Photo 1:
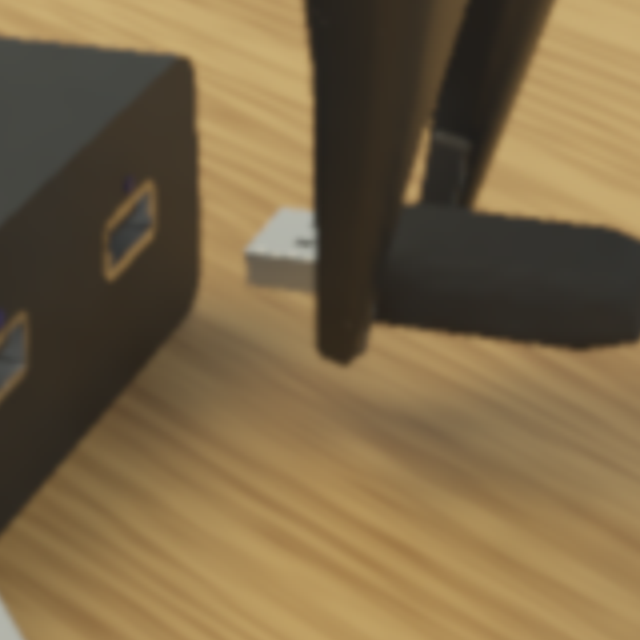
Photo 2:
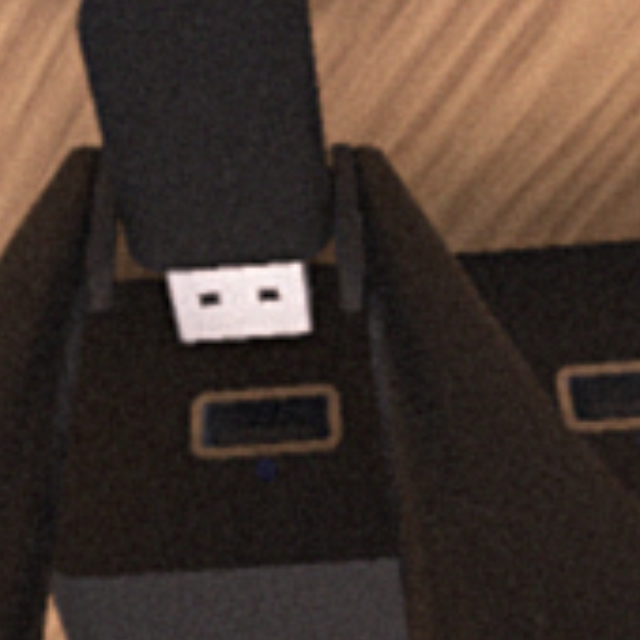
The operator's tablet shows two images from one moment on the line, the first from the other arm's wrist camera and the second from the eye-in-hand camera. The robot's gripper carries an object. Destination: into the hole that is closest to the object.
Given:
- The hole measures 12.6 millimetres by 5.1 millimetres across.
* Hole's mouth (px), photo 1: [129, 229]
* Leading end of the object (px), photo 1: [262, 246]
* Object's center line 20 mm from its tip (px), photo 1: [436, 268]
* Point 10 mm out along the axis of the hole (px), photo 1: [213, 240]
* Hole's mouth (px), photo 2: [265, 421]
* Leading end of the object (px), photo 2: [246, 317]
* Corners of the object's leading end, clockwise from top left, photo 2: [182, 301], [310, 292], [312, 333], [181, 342]
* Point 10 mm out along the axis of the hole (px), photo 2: [253, 356]
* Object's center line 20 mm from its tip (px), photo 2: [219, 165]
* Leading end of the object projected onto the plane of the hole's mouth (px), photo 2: [265, 421]
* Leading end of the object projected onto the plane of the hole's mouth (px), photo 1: [129, 229]
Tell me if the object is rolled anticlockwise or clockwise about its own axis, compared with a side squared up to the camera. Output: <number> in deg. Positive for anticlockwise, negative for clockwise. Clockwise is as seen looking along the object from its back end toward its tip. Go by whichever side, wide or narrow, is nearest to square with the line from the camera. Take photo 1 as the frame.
26
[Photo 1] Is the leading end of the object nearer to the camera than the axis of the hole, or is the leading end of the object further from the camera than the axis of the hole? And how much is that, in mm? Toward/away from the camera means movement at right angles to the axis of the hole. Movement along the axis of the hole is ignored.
0 mm
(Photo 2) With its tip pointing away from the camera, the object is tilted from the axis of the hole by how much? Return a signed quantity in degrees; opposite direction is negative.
0
